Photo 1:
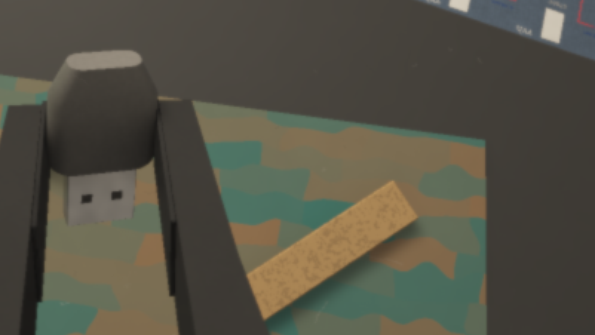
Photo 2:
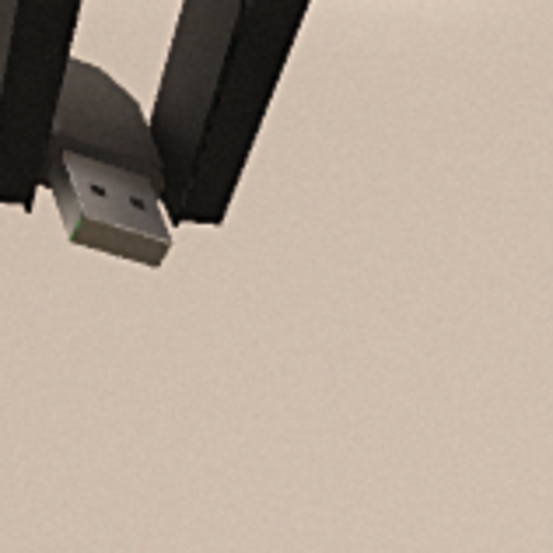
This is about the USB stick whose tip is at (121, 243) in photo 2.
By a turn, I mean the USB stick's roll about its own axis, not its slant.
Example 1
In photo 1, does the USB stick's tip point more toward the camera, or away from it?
Away
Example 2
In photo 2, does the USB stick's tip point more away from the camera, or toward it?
Toward
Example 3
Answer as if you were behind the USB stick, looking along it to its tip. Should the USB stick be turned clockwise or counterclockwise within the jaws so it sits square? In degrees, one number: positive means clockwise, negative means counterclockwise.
11
